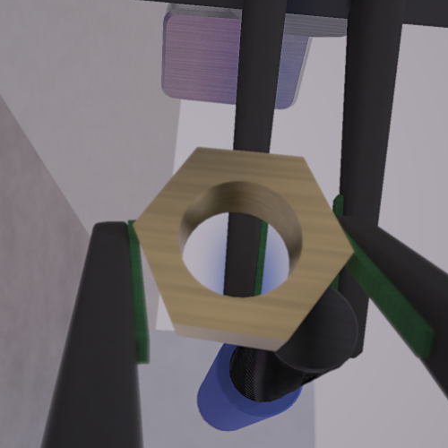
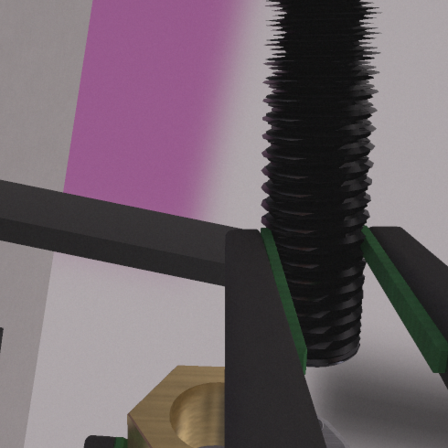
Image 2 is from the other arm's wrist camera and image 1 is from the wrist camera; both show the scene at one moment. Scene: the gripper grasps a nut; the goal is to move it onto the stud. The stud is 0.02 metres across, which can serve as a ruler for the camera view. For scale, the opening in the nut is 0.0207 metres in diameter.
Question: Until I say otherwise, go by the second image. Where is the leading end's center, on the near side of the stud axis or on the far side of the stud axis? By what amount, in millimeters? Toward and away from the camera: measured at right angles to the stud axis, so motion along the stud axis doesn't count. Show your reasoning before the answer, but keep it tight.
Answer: The second image: leading end at (222, 416), stud at (309, 342)
The first image: leading end at (235, 261), stud at (311, 324)
Let g be the gap along the axis, d the offset away from the second image's camera, and s the offset to the right in the second image
s ≈ -16.7 mm
In the second image it looks 15.3 mm out along the axis: 0.87 g - 0.49 d - 0.04 s = 15.3
In the first image it looks -18.1 mm across the axis (down is positive): 0.74 d + 0.68 s = -18.1
Solving: g = 11.7 mm, d = -9.1 mm
Answer: 9.1 mm to the near side

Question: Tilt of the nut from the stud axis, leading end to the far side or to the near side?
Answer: near side

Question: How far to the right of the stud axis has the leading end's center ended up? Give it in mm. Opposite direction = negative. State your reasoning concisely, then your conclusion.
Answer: Leading end at (222, 416), stud at (309, 342)
Gap along the axis ≈ 11.7 mm
Pushed straight on, it lands at (221, 363)
Its miss has a component of 86.9 px left
Scale that way ≈ 5.2 px/mm
Offset = 86.9 / 5.2 = 16.7 mm
Answer: -16.7
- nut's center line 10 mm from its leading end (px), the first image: (237, 248)
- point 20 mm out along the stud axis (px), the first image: (337, 300)
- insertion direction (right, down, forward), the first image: [0.07, 0.37, 0.92]
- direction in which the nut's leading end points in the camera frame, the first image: [0.15, 0.31, 0.94]
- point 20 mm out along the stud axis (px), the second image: (305, 427)
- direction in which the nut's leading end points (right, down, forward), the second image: [0.04, -0.92, -0.38]
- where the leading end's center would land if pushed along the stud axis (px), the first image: (228, 278)
